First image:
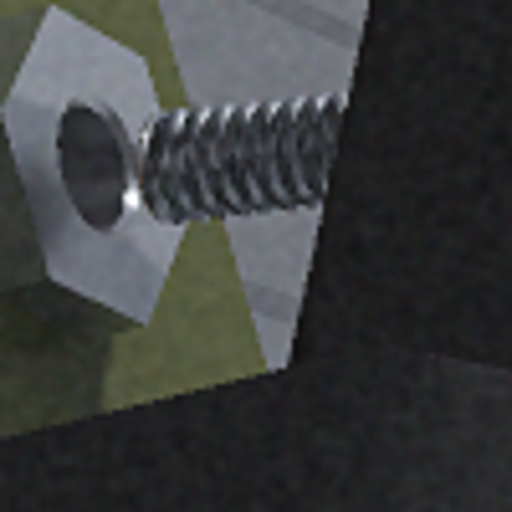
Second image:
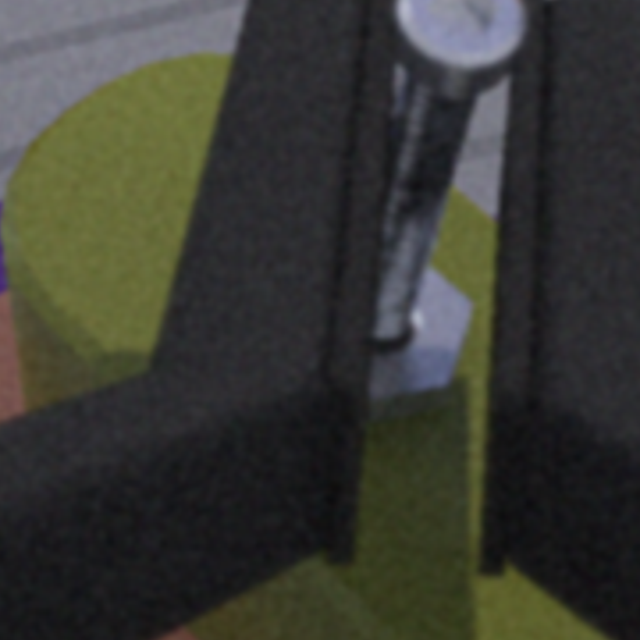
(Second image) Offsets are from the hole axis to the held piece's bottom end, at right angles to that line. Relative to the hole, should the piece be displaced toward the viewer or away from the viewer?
Away from the viewer
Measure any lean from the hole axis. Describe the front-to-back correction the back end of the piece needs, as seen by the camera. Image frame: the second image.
Leaning away from the camera
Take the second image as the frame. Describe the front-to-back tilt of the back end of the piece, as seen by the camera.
Leaning toward the camera
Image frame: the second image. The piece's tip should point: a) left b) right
b
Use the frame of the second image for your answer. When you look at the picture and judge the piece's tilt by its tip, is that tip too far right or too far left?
The tip is too far left.
